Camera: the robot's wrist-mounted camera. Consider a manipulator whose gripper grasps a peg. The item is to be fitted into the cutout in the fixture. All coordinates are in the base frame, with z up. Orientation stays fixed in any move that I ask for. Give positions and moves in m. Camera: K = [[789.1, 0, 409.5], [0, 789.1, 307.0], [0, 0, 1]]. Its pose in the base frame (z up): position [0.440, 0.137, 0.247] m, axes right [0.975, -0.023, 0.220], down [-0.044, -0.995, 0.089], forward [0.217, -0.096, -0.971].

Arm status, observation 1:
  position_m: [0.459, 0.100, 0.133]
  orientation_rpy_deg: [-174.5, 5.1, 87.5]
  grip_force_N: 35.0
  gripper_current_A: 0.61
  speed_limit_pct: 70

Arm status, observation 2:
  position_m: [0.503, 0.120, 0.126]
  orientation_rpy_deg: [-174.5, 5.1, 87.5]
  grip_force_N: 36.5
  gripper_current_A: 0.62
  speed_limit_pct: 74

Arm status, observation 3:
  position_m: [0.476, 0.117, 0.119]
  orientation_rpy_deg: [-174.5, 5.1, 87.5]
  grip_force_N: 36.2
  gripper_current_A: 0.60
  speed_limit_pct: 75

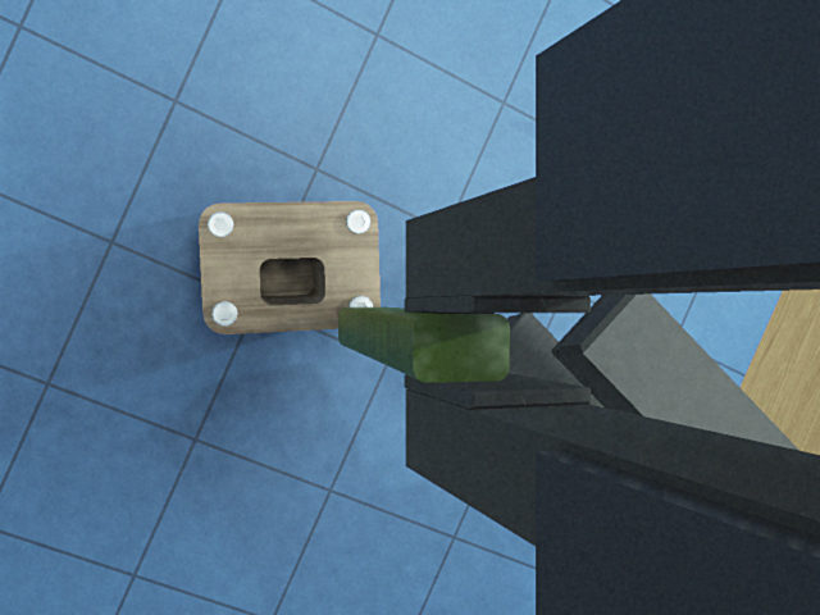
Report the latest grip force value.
36.2 N
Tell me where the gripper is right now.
[0.476, 0.117, 0.119]
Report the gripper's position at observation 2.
[0.503, 0.120, 0.126]
